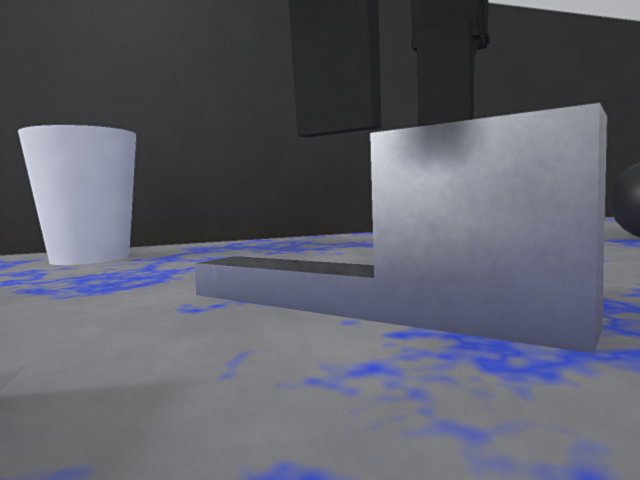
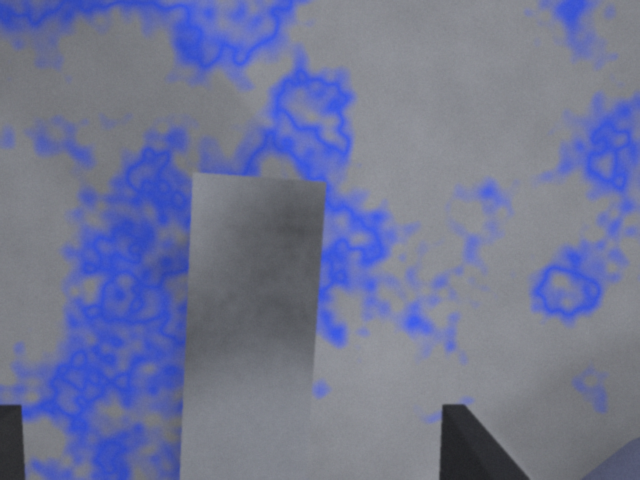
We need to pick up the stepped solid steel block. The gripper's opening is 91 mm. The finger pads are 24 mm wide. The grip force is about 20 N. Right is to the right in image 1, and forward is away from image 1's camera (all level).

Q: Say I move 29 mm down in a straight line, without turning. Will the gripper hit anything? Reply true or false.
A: false
